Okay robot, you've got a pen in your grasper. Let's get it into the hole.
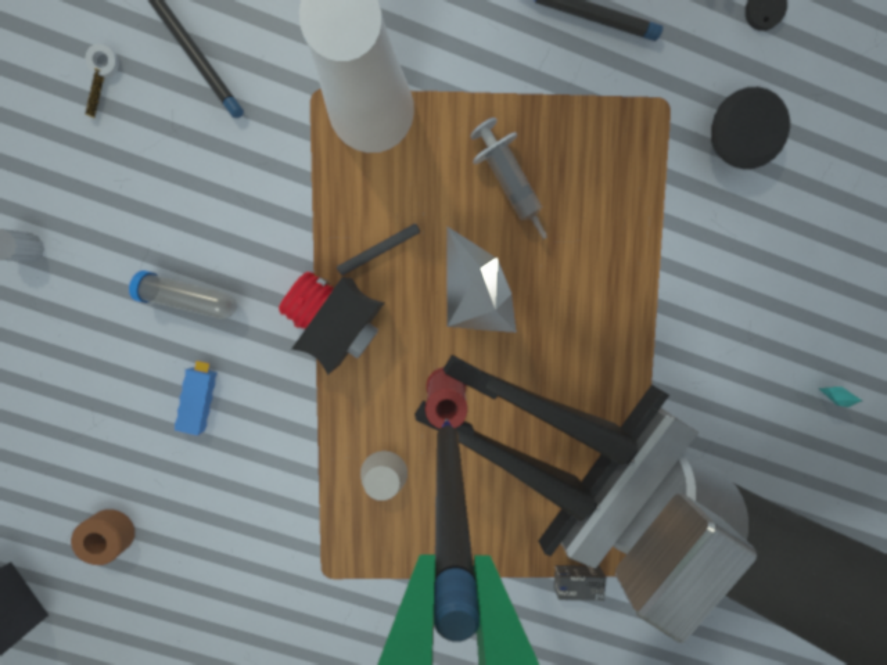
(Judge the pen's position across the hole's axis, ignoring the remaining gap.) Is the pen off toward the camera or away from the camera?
away from the camera
